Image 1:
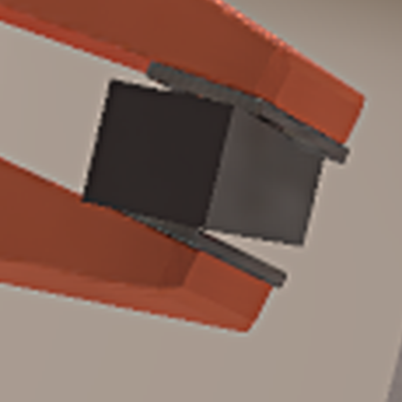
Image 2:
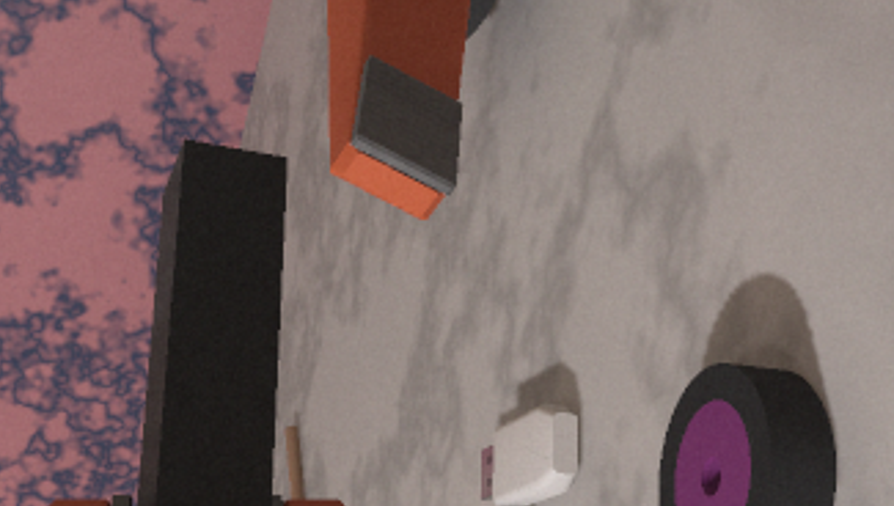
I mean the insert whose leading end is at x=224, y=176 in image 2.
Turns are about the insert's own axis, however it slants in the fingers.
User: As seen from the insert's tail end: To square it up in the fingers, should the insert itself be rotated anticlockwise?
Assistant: Yes
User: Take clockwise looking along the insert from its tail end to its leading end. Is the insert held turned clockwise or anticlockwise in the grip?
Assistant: Clockwise
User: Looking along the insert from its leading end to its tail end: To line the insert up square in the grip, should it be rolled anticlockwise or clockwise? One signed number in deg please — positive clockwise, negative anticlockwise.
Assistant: 12
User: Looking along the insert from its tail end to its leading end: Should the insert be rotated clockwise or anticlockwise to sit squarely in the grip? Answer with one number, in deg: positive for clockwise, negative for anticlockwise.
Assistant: -12
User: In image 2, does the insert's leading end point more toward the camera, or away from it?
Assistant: Away
